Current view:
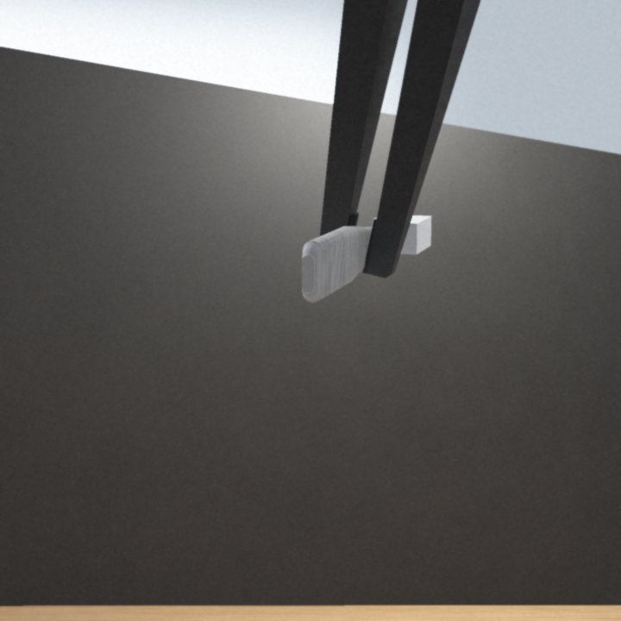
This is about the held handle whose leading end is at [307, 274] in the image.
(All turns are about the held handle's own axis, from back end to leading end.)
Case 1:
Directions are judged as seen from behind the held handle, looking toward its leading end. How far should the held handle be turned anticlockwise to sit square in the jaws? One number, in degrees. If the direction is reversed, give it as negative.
11
